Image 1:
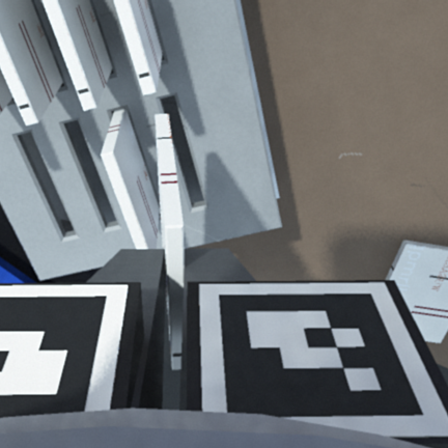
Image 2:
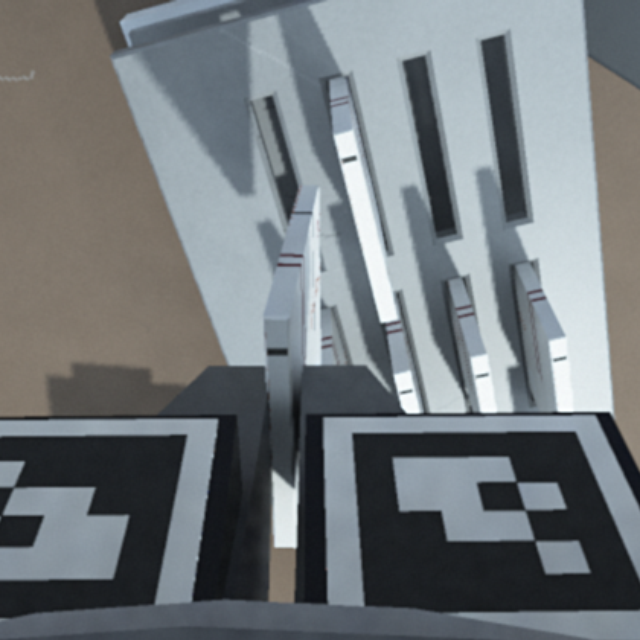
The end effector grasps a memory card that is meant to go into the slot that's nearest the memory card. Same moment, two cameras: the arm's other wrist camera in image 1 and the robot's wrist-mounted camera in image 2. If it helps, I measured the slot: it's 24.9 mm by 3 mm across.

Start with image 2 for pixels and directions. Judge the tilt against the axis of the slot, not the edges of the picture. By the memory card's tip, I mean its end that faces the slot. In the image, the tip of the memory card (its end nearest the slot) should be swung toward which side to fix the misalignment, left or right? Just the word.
left

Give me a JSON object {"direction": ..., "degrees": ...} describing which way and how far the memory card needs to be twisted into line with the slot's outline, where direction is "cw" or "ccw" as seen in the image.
{"direction": "ccw", "degrees": 14}

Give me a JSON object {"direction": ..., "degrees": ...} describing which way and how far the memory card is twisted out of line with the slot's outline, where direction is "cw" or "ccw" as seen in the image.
{"direction": "cw", "degrees": 14}

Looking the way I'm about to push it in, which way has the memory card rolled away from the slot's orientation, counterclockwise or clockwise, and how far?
Clockwise, 14°.

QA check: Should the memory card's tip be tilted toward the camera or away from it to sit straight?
The tip should be tilted 3° toward the camera.

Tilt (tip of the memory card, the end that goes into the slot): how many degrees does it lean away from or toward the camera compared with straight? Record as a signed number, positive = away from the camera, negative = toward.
3°

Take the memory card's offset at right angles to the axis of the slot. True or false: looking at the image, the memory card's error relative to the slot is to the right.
True

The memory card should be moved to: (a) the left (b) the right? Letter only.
a

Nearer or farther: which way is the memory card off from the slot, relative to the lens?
Farther

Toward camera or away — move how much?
4.0 mm toward the camera.
